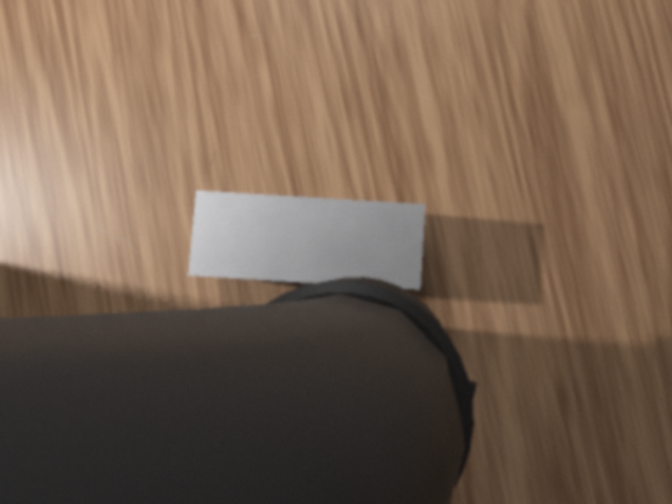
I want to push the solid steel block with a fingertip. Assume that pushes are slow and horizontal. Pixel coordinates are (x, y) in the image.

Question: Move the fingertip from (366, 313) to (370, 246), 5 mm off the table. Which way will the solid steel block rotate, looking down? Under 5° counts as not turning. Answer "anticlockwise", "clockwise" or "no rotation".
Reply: anticlockwise
